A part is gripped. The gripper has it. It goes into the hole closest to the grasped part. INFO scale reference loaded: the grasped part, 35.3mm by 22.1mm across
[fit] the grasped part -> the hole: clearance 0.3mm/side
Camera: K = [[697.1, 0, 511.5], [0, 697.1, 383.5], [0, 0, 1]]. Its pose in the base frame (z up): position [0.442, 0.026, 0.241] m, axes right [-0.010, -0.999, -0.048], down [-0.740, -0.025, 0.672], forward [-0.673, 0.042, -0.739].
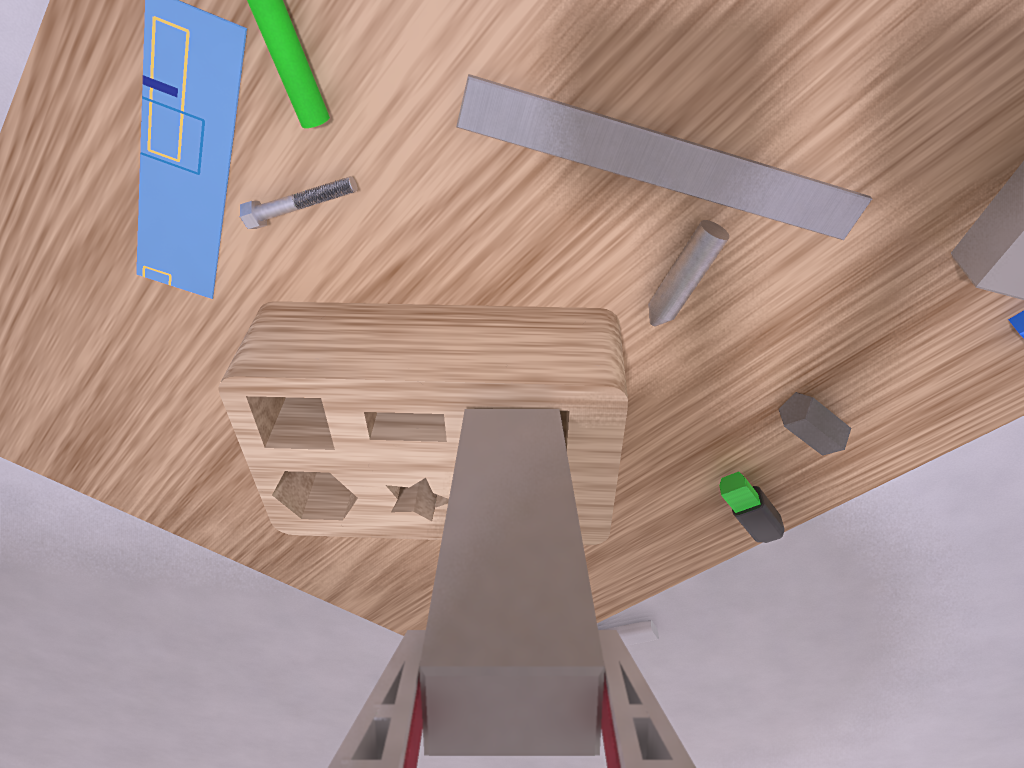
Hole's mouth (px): [521, 430]
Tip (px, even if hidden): [511, 435]
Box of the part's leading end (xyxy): [468, 410, 555, 458]
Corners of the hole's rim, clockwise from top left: [474, 408], [569, 410], [566, 451], [477, 448]
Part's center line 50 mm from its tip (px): [511, 498]
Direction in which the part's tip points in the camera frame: [0.00, -0.33, 0.94]
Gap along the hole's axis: 5.9 mm
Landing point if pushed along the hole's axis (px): [512, 424]
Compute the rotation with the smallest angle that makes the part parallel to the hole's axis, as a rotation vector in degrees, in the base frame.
[-3, -23, 0]
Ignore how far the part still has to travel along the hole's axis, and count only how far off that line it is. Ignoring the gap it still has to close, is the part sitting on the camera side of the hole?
Yes
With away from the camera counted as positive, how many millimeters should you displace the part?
3.3 mm
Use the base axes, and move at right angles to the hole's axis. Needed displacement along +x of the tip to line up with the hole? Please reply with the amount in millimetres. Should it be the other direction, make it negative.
-3.4
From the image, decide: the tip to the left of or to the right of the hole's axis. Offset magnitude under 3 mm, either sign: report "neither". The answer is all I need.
Left
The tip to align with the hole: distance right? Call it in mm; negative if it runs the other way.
+3.7
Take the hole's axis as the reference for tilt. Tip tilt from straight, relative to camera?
23° away from the camera.
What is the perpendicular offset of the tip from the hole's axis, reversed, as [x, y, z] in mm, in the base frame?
[-3.4, -3.5, 0.0]
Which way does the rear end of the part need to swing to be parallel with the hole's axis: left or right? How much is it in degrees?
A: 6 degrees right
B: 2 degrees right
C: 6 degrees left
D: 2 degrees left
D
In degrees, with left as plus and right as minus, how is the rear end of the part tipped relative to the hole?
-2°
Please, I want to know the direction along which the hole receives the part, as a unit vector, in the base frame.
[0.00, 0.00, -1.00]
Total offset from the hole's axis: 4.9 mm
